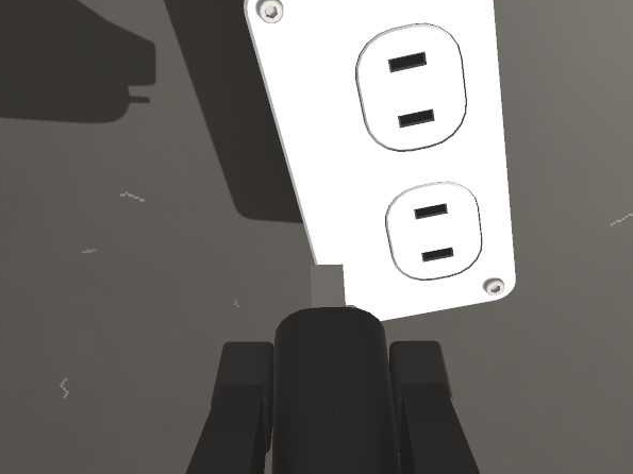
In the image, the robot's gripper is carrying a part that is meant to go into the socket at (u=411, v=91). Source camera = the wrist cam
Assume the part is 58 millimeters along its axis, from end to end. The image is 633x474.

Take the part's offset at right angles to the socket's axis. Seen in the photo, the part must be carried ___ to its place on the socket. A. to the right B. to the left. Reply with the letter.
A
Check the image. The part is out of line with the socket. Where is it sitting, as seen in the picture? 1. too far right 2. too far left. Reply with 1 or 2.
2
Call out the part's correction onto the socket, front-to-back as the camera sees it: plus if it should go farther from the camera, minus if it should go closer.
-22.7 mm
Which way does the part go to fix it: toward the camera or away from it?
Toward the camera, 22.7 mm.
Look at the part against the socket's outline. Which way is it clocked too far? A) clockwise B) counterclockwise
A
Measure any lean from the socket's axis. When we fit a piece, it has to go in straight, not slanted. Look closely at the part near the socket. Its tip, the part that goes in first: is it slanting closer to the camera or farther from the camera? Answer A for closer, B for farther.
A
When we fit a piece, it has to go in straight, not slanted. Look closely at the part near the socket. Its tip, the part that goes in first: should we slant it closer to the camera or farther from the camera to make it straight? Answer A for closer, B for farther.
B
